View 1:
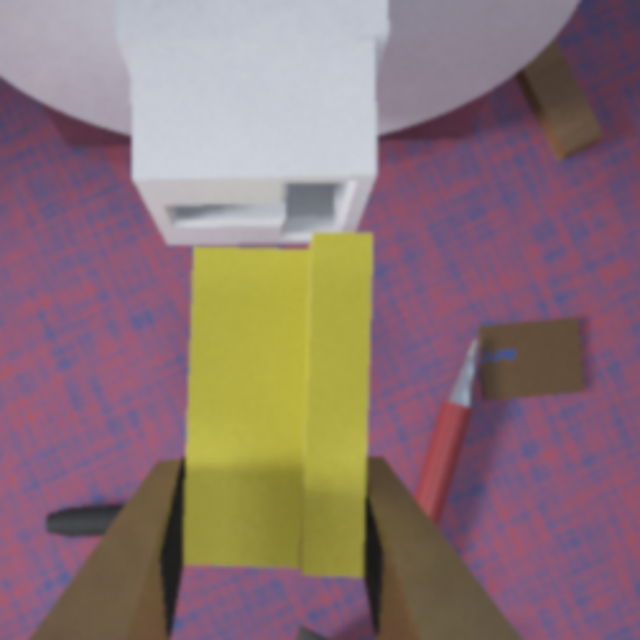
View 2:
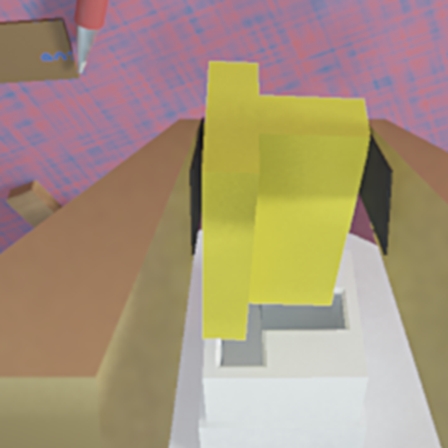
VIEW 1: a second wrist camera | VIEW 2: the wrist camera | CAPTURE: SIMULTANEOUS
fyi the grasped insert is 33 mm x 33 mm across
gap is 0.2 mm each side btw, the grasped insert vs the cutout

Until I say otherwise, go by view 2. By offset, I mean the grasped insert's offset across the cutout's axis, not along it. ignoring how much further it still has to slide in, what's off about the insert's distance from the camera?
it's too far

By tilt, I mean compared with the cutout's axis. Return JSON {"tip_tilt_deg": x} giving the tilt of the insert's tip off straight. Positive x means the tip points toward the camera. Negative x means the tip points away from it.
{"tip_tilt_deg": -2}

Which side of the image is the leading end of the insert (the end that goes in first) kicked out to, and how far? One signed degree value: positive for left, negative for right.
3°

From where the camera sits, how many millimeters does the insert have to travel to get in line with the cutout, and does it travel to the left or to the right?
4.3 mm, to the right
